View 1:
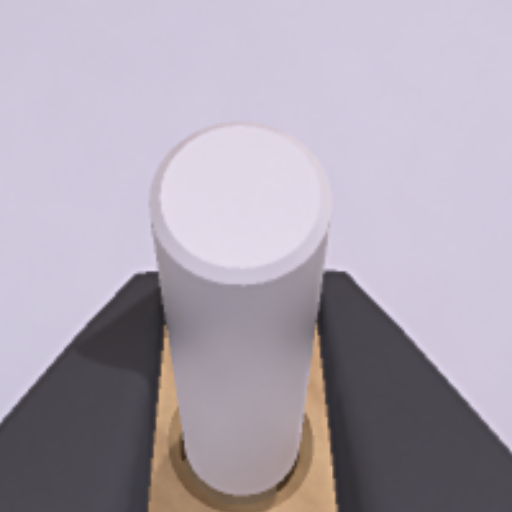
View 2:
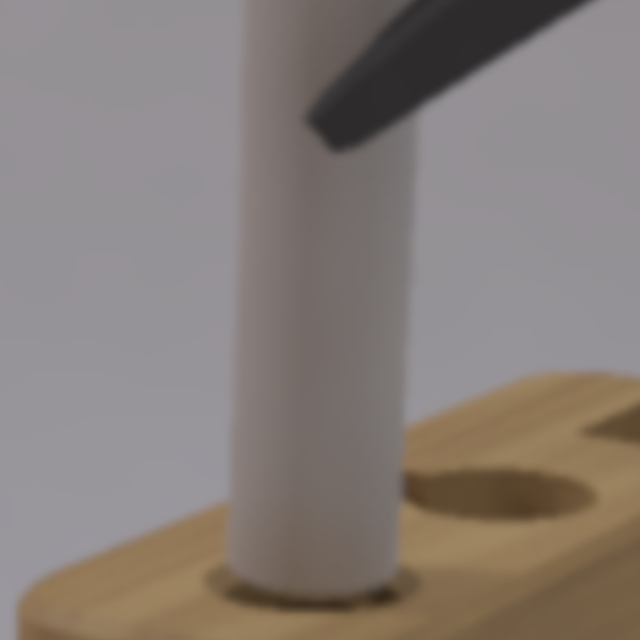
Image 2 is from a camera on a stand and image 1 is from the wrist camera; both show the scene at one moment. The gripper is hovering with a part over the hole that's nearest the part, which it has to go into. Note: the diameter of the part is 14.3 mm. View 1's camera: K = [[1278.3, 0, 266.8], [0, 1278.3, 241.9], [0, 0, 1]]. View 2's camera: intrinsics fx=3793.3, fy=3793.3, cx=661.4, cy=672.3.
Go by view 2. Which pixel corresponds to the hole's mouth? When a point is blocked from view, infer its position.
(312, 580)
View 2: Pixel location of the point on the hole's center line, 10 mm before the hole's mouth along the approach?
(313, 466)
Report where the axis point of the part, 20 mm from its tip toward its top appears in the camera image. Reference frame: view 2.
(321, 346)
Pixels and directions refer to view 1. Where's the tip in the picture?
(242, 440)
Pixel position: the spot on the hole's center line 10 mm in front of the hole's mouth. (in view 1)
(249, 417)
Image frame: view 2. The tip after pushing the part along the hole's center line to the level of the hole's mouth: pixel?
(312, 580)
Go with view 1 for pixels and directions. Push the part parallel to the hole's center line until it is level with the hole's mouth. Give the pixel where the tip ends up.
(241, 442)
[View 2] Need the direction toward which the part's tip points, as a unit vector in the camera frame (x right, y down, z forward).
[-0.07, 0.92, 0.39]
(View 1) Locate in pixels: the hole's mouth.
(241, 442)
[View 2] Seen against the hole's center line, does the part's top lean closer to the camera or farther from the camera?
closer
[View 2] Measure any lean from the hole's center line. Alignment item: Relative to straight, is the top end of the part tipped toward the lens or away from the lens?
The top end is tipped 5° toward the lens.
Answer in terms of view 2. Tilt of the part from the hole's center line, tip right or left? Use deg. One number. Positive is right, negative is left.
-2
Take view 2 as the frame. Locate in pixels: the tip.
(312, 572)
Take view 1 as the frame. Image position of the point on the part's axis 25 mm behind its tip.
(241, 373)
